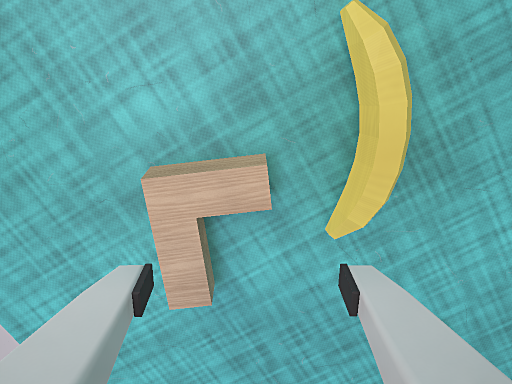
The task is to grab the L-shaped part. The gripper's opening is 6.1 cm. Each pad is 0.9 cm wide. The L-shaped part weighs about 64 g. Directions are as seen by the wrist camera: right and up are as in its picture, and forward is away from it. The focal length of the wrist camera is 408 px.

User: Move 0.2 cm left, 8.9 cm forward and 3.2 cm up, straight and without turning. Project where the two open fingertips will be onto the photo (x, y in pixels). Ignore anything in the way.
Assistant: (191, 182) and (302, 182)

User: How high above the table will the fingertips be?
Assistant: 4.7 cm

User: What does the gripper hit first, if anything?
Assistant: Nothing

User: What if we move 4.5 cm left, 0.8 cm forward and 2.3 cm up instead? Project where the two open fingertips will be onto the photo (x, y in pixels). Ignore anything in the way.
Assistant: (28, 203) and (204, 203)

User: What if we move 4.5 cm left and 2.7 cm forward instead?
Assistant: (56, 260) and (212, 260)

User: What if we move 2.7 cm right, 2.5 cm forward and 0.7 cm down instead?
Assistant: (237, 278) and (393, 278)
